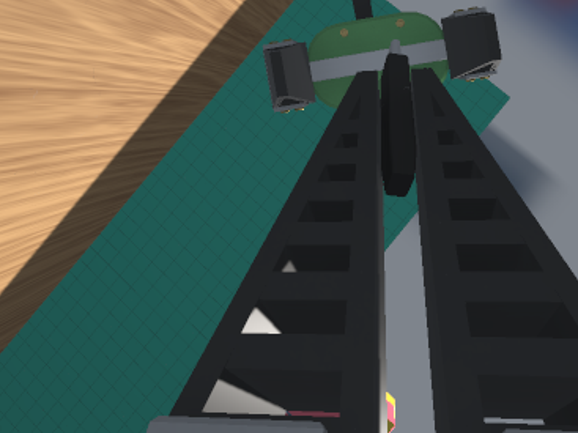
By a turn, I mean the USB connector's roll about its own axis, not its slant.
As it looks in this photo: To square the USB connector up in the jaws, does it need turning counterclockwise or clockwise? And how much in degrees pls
14° counterclockwise
